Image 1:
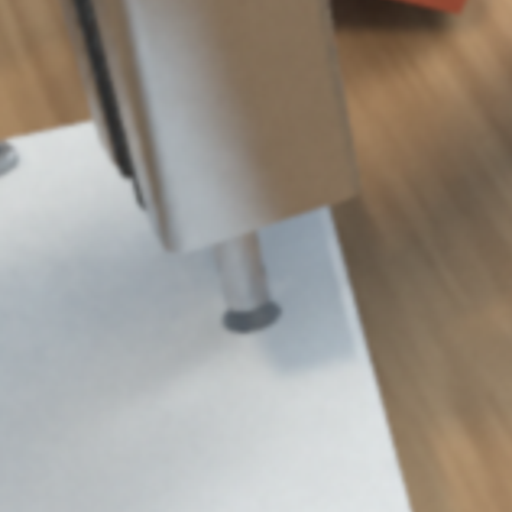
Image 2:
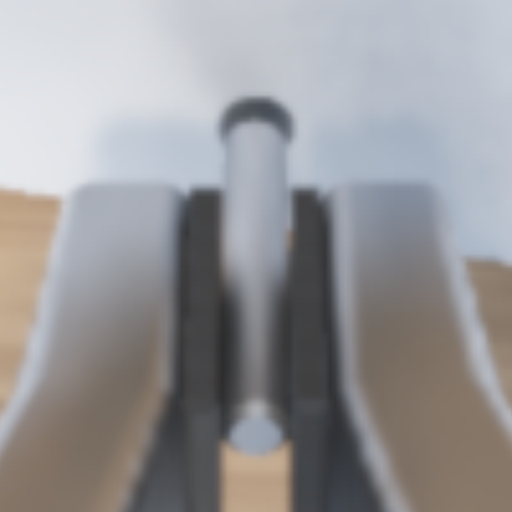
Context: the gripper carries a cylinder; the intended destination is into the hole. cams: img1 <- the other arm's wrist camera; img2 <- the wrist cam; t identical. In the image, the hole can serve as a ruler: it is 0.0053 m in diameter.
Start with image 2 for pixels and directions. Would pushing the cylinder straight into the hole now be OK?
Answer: Yes. It's lined up and straight, so slide it straight in.

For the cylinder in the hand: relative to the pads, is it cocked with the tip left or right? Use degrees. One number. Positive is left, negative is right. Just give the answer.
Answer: 0.0
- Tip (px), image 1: (249, 303)
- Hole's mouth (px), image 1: (251, 316)
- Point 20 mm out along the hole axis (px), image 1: (204, 115)
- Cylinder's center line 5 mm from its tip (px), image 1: (237, 255)
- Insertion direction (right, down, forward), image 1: [0.12, 0.80, 0.59]
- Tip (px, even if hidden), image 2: (255, 140)
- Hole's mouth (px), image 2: (256, 128)
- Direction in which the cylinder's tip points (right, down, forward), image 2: [0.00, -0.46, 0.89]
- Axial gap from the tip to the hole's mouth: 1.3 mm
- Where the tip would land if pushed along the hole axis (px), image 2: (254, 128)
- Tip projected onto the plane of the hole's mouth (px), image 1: (252, 316)
